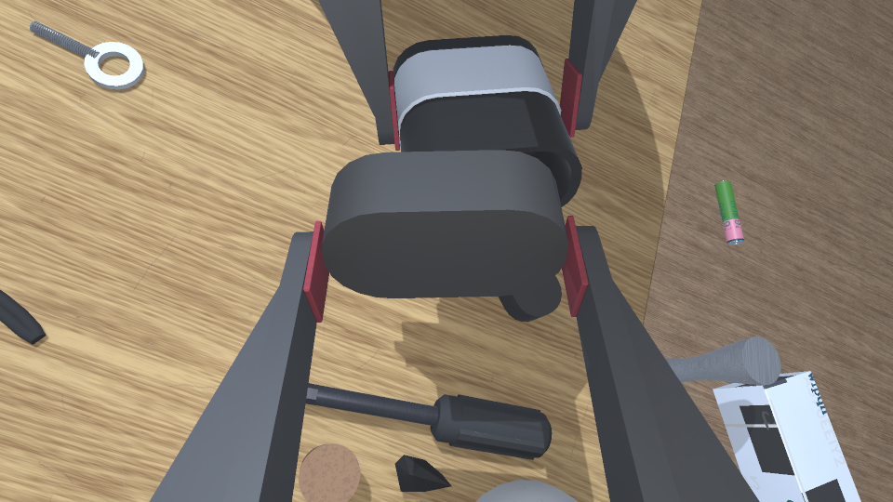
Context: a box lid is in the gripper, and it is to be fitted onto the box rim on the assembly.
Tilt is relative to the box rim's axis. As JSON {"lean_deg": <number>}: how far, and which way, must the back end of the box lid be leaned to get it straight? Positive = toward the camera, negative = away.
{"lean_deg": 2}

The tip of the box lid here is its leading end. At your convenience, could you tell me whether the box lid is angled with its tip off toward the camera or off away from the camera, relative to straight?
Toward

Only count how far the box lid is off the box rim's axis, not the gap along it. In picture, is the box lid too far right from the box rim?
No

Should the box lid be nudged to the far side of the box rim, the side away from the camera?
Yes

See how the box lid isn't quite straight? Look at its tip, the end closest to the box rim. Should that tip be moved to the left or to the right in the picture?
Left
